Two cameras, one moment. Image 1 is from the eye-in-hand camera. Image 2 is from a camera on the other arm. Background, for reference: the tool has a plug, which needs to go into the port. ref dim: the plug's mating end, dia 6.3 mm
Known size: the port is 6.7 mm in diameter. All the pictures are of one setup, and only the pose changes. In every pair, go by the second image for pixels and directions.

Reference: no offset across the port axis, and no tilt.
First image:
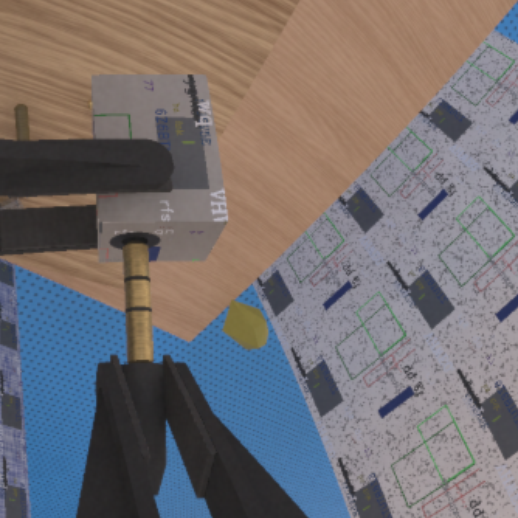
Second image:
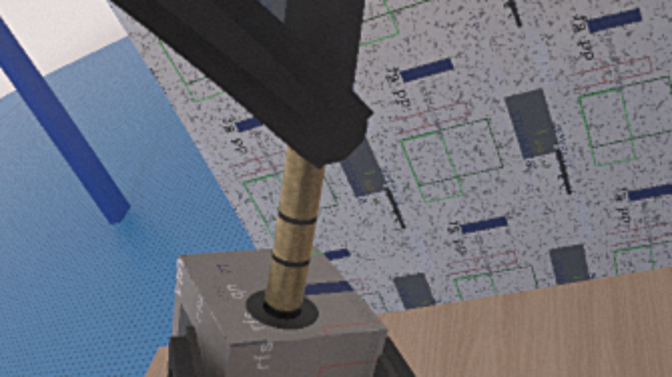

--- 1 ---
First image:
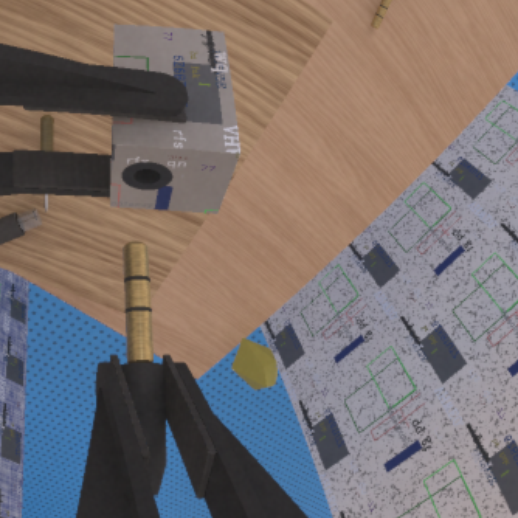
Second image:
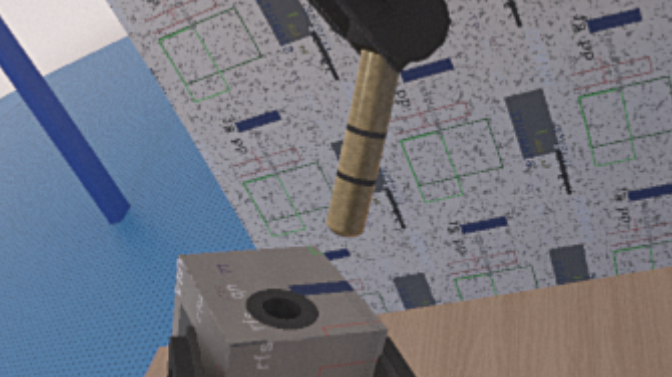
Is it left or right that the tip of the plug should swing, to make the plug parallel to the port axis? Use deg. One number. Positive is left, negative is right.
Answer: -3
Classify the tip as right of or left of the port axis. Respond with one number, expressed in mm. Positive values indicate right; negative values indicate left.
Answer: 7.7
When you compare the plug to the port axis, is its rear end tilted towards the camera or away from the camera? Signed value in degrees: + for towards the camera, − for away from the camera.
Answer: -7
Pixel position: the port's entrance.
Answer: [282, 308]

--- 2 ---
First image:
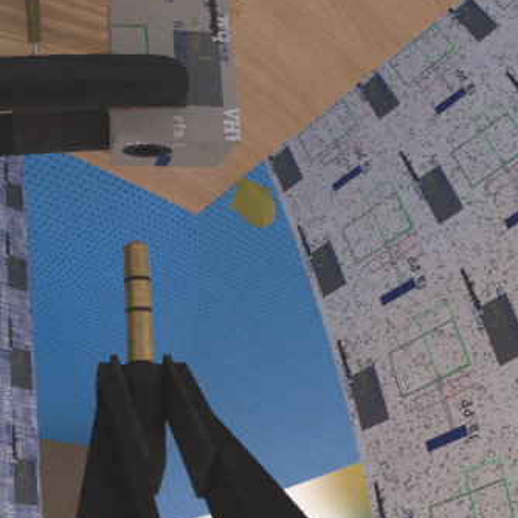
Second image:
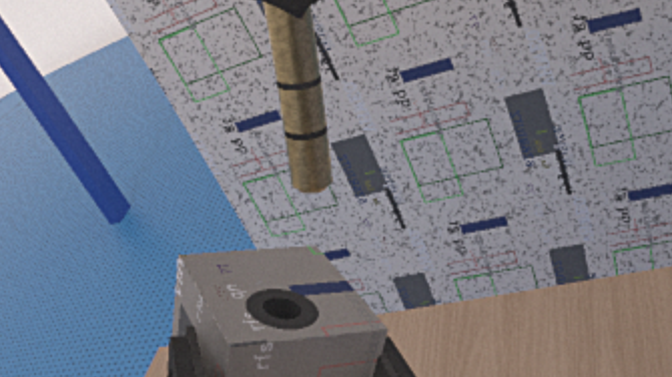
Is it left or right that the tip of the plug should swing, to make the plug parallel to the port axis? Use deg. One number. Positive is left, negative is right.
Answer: 14
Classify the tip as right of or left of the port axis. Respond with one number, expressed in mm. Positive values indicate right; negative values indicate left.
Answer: 1.6
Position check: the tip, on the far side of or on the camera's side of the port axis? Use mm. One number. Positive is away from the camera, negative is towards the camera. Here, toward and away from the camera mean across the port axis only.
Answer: -2.8
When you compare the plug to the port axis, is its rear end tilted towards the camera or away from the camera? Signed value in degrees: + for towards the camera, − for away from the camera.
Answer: 5
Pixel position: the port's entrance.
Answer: [282, 308]

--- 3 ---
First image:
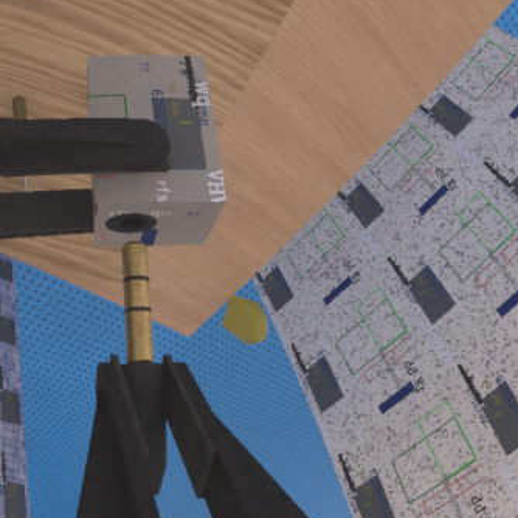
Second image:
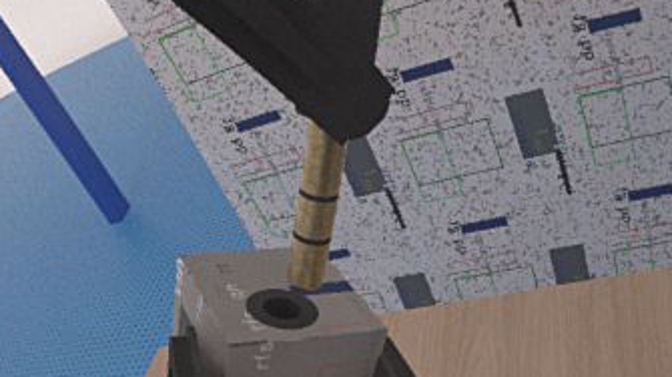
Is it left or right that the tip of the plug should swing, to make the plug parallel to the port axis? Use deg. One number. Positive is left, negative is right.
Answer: 0
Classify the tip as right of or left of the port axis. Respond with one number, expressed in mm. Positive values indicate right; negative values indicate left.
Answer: 2.9
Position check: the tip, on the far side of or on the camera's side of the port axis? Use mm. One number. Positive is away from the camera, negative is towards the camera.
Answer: 2.4
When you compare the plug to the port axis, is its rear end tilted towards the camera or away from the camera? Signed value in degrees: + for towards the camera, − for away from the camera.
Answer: 0
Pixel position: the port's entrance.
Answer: [282, 308]

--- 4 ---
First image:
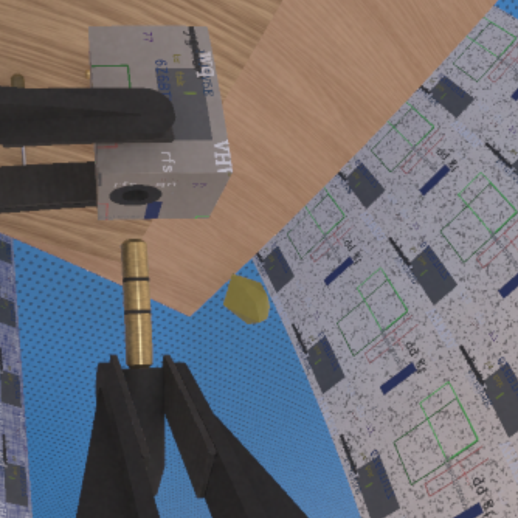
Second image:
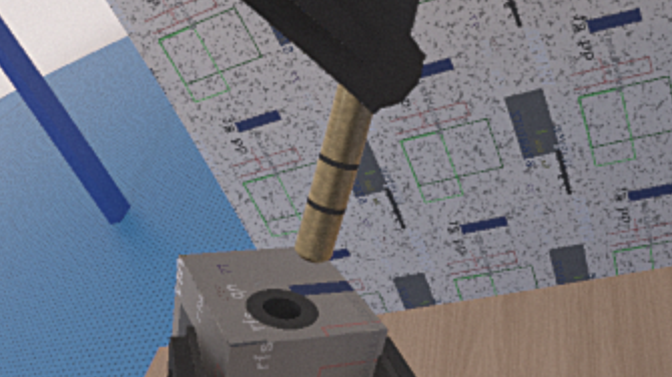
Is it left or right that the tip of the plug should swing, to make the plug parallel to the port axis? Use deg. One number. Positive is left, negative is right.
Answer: -6
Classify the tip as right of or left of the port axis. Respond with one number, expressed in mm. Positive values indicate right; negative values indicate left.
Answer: 3.2
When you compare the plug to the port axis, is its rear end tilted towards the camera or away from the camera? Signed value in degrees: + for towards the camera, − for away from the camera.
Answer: -4
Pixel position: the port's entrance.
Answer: [282, 308]

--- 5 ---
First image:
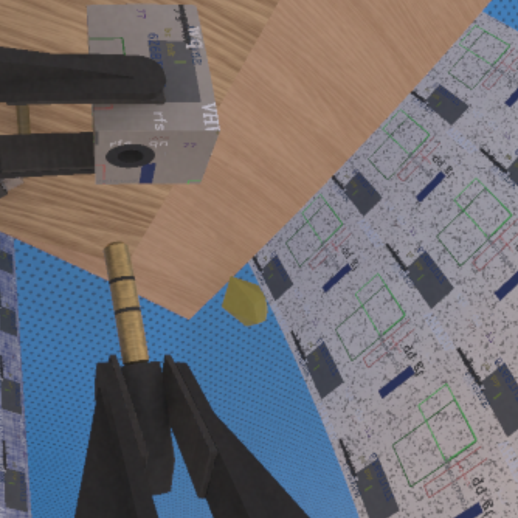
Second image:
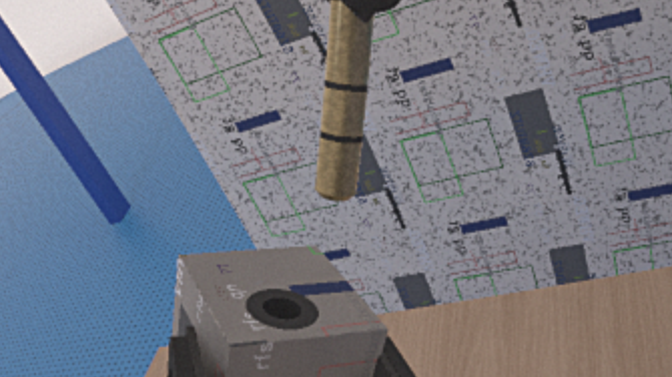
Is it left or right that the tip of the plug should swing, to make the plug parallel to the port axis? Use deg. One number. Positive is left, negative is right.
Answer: 3
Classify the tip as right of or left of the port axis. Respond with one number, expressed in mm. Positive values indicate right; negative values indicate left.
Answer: 5.2
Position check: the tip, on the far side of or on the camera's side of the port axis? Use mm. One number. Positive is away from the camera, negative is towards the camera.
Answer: -2.8
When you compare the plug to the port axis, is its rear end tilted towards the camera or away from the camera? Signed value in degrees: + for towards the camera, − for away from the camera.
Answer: -7
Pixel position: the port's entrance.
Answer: [282, 308]
